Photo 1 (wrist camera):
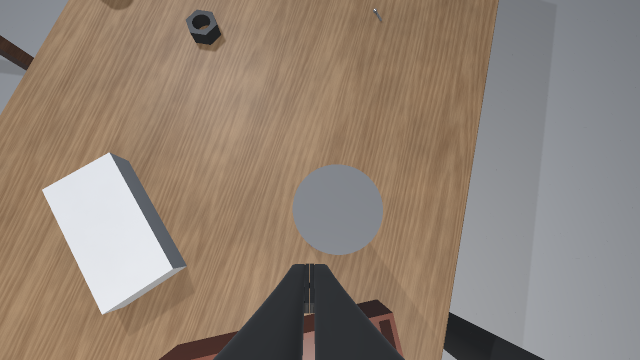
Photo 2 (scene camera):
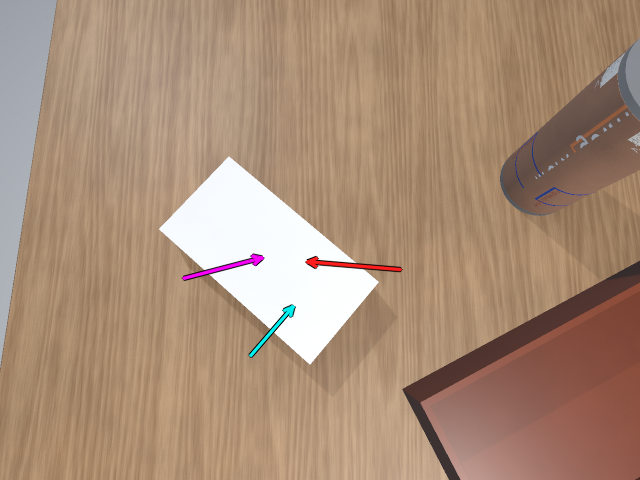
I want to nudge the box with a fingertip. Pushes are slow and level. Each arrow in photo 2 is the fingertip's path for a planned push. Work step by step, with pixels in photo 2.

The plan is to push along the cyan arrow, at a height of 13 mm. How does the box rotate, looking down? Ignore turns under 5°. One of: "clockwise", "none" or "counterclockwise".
Center of mass: (270, 258)
Path: (250, 355) to (292, 306)
Looking along the push, its line passes 33 mm right of the center of mass.
Pushing on the right turns it counterclockwise.
Answer: counterclockwise
